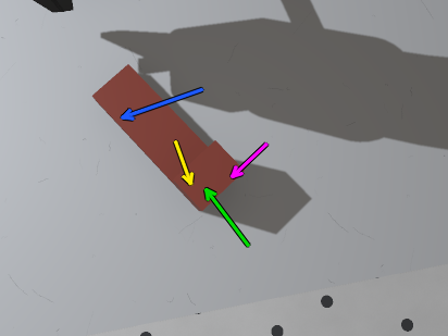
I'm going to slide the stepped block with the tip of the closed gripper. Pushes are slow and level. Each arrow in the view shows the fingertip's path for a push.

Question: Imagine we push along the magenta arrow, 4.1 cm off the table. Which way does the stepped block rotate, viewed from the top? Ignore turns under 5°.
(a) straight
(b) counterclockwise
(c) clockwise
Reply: c
